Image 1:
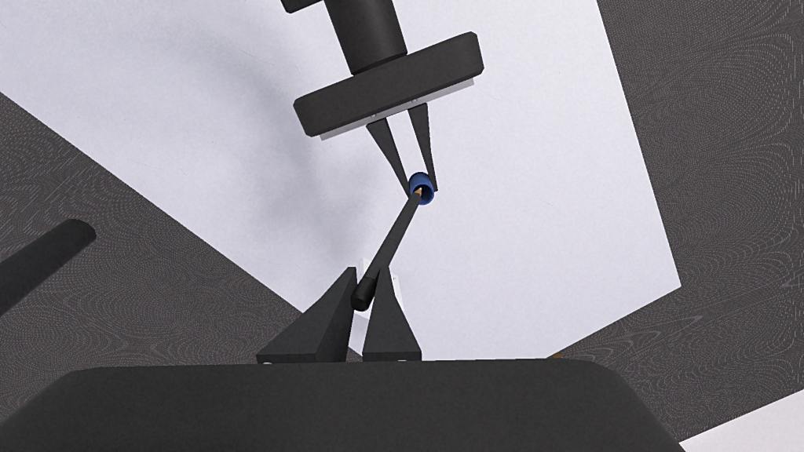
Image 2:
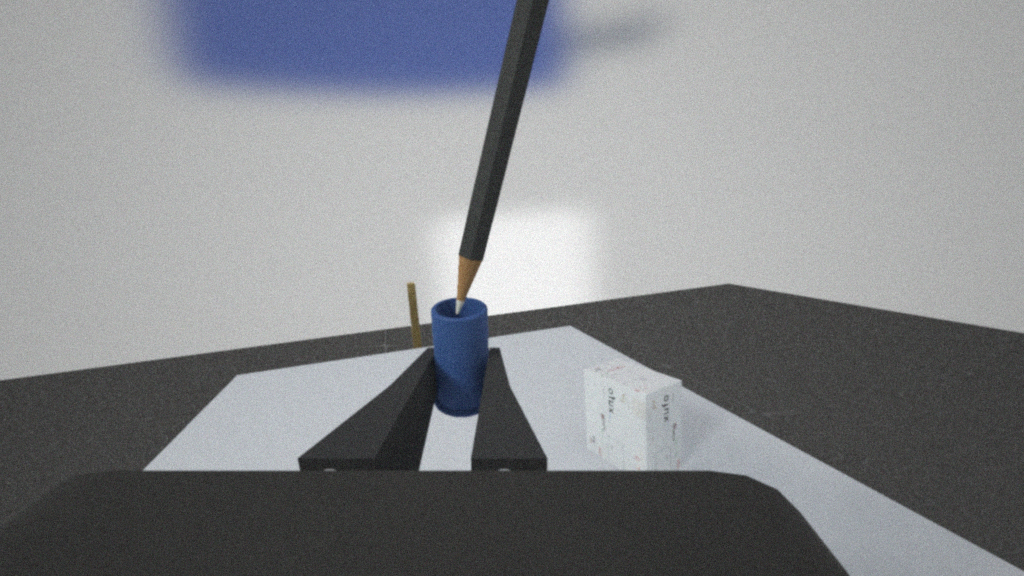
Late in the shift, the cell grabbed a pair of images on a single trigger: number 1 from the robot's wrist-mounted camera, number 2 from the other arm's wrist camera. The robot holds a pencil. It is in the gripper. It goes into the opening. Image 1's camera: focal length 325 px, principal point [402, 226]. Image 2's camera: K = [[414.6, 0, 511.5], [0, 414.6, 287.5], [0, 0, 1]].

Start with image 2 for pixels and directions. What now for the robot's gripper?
Swing the pencil's back end 15.1° left, pivoting on its leading end. Shift the pencil 5 mm away from the camera. Then push it straight in.
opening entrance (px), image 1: [422, 194]
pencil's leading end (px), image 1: [420, 188]
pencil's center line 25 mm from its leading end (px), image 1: [414, 199]
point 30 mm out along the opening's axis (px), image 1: [424, 204]
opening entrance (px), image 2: [459, 307]
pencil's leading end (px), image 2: [457, 313]
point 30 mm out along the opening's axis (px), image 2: [455, 223]
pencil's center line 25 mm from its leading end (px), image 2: [474, 244]
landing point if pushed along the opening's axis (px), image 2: [457, 314]
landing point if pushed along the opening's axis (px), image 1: [420, 188]
